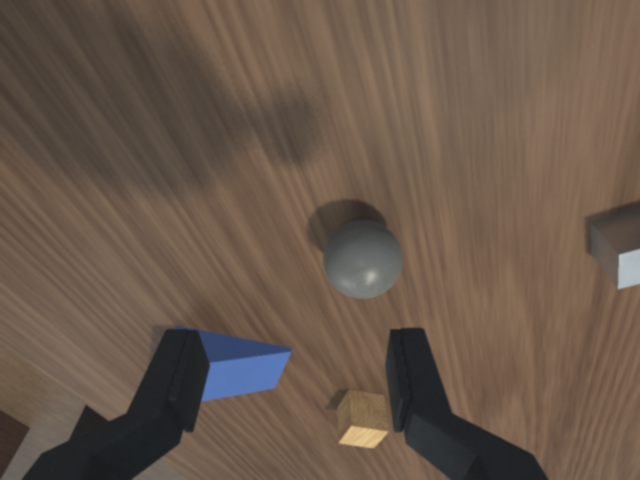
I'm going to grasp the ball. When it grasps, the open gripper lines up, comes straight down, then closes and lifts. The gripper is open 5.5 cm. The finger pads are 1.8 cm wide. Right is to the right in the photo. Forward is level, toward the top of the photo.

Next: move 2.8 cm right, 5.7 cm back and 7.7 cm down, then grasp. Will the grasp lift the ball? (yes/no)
no
